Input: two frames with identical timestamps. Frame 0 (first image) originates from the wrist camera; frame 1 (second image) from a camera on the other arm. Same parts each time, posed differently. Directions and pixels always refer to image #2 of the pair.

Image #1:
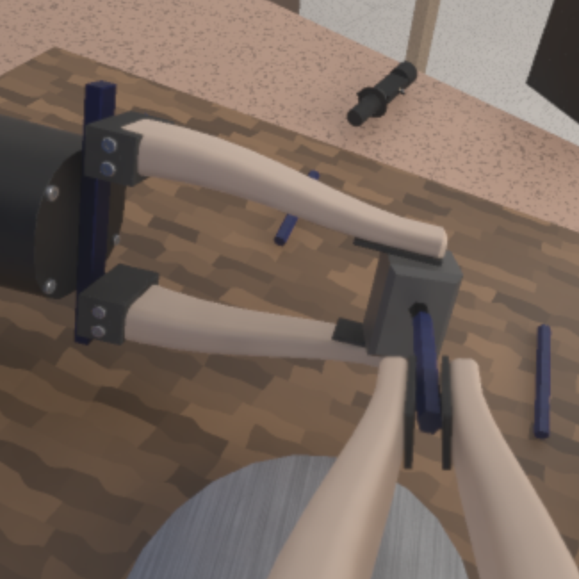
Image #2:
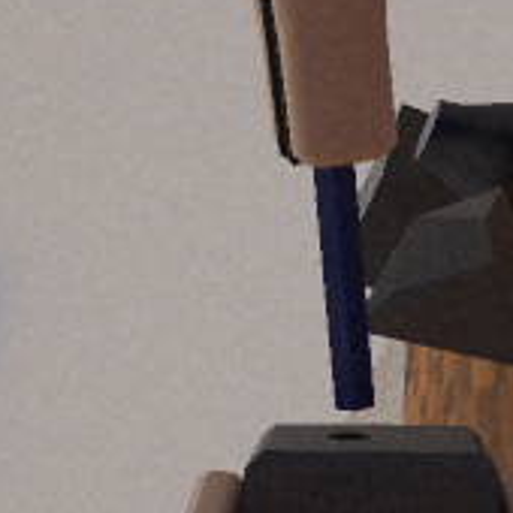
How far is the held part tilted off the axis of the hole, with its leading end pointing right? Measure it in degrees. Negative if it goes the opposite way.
5
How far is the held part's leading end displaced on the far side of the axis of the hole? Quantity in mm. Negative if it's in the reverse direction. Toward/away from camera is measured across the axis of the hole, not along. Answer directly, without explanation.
0.8
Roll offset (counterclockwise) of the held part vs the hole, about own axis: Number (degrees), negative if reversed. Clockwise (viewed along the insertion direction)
-1
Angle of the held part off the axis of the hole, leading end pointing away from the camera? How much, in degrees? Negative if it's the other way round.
9
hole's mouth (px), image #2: (348, 436)

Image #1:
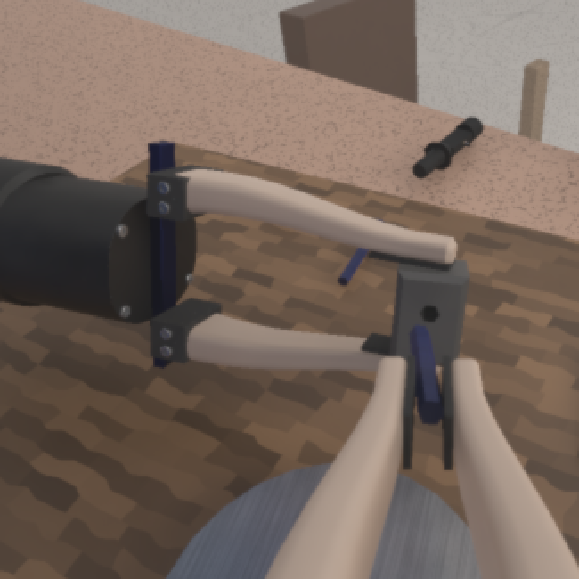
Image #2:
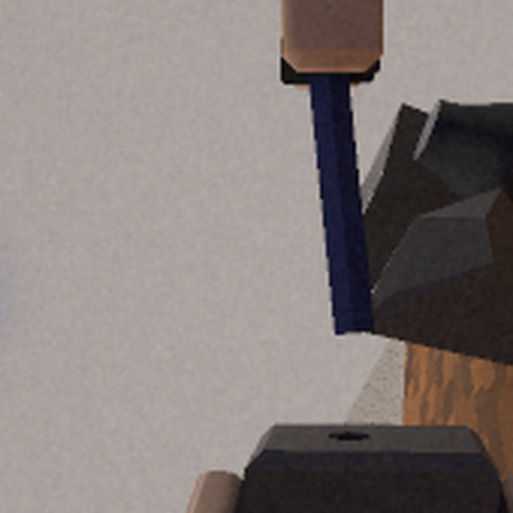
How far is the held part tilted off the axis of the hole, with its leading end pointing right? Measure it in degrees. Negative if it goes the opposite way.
6
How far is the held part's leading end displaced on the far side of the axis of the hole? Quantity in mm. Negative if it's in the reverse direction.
-3.4
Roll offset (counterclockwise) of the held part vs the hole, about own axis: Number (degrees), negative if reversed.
0
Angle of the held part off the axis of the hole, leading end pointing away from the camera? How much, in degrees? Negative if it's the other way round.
-4
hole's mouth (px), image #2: (348, 436)

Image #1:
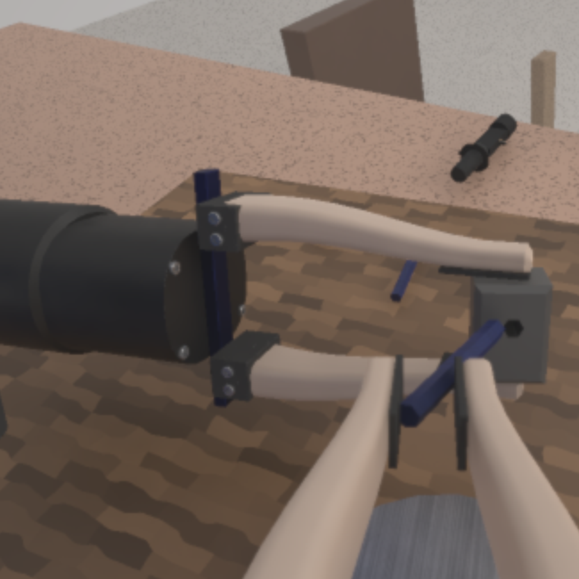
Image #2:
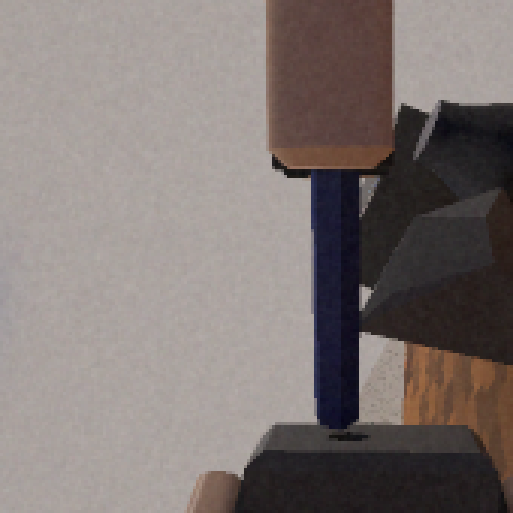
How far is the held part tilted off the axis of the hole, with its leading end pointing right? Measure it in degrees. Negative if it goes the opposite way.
0
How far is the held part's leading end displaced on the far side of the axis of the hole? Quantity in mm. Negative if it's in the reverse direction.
-6.6
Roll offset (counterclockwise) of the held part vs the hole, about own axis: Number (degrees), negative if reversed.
13
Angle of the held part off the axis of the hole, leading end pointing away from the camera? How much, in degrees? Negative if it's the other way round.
26
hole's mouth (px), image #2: (348, 436)
